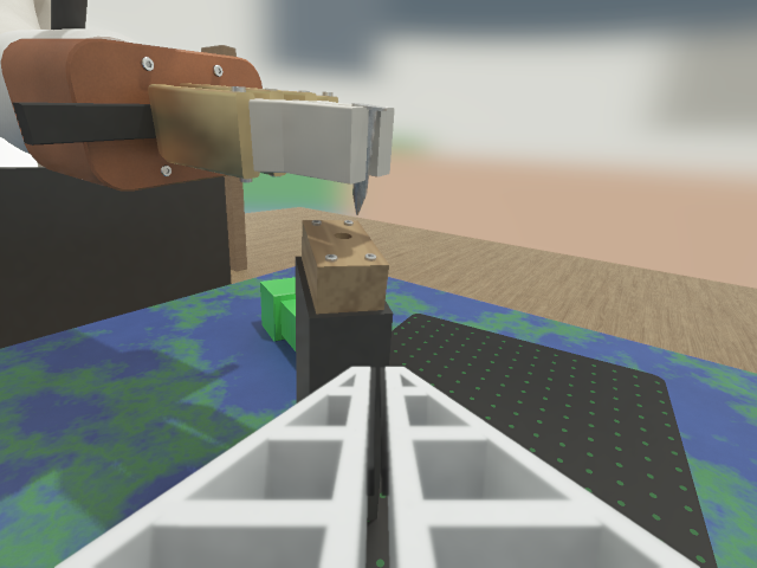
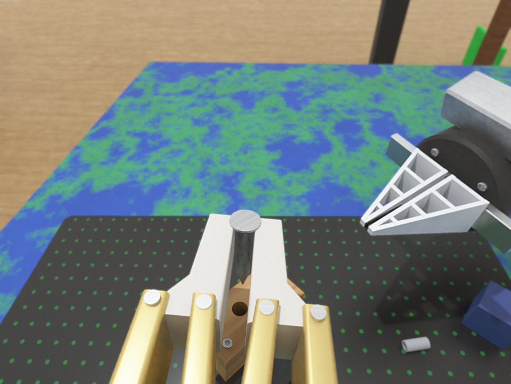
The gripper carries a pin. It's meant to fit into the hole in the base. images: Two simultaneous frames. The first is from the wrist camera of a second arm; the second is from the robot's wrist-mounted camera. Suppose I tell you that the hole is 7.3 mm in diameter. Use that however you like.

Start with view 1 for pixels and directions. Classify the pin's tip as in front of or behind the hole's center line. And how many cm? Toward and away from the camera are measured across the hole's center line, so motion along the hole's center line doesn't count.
In front, 0.38 cm

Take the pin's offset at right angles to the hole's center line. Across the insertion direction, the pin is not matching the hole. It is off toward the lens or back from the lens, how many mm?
Toward the lens, 3.8 mm.

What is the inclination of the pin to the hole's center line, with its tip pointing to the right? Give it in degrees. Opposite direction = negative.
-2

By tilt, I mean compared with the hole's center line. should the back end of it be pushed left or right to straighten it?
left

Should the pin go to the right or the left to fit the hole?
It should go to the left.

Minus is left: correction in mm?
-5.0 mm
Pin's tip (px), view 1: [357, 214]
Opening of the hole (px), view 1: [343, 235]
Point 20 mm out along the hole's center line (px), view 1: [346, 186]
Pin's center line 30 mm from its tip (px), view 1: [366, 132]
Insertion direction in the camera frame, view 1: [-0.10, 0.89, 0.45]
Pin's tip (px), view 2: [242, 283]
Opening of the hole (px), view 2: [239, 308]
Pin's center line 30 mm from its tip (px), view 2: [244, 236]
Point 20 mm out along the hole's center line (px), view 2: [241, 282]
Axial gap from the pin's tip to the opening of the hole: 1.04 cm
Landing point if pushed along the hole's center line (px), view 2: [242, 296]
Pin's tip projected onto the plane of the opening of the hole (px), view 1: [355, 240]

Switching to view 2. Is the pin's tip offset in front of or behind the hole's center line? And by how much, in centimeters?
Behind, 0.62 cm

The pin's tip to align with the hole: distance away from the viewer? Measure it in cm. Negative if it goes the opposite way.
-0.62
